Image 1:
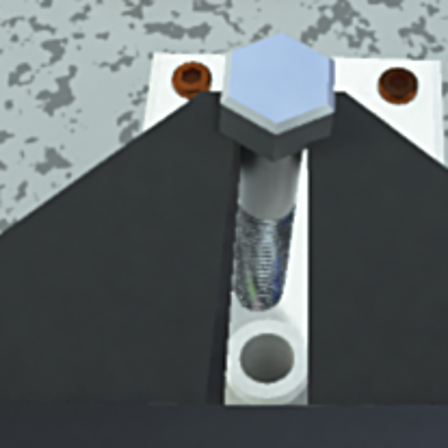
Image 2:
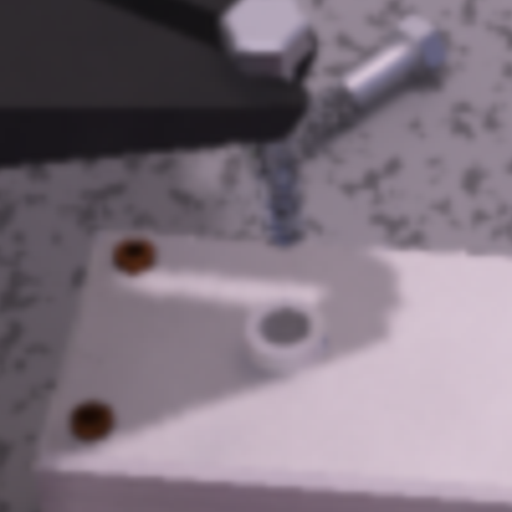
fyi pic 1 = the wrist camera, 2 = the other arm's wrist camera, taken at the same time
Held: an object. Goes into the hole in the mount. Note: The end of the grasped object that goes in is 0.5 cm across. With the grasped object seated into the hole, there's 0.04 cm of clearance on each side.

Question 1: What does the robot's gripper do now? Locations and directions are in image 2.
Swing the object's tail end 5° further from the camera, pivoting on its leading end. Move the object 0.9 mm to the left. Then push it straight in.

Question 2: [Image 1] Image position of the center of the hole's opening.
(267, 358)

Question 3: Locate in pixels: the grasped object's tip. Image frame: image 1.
(257, 289)

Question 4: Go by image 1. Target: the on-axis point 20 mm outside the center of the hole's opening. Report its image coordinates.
(260, 269)

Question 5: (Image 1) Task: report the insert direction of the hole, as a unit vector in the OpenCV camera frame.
[0.00, 0.53, 0.85]

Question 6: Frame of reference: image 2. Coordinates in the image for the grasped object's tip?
(285, 231)

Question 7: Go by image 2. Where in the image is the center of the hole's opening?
(284, 326)

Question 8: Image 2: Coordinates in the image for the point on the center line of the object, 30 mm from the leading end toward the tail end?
(266, 36)

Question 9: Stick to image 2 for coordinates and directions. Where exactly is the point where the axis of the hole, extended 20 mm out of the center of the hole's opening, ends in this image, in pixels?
(273, 197)

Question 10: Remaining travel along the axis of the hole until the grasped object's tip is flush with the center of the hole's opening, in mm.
14.4 mm

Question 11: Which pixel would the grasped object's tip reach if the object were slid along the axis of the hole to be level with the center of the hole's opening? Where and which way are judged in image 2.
(292, 324)

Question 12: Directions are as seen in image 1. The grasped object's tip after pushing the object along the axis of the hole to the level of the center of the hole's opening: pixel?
(262, 350)

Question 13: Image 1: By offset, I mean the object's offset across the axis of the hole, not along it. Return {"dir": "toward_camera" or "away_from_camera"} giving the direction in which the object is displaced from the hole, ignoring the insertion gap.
{"dir": "away_from_camera"}

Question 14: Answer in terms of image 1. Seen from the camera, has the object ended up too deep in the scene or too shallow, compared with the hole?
Too deep
